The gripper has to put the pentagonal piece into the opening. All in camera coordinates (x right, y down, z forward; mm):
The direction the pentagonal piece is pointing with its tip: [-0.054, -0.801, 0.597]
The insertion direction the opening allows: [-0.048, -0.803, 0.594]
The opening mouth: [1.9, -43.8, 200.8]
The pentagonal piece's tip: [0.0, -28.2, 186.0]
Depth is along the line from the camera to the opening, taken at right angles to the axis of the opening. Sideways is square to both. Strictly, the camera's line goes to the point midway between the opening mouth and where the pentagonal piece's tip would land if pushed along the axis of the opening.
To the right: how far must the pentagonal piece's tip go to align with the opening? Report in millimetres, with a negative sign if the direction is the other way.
3

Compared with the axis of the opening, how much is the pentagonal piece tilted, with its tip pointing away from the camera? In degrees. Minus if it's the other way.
0

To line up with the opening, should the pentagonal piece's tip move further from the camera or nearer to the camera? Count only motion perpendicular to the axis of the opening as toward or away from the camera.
Further
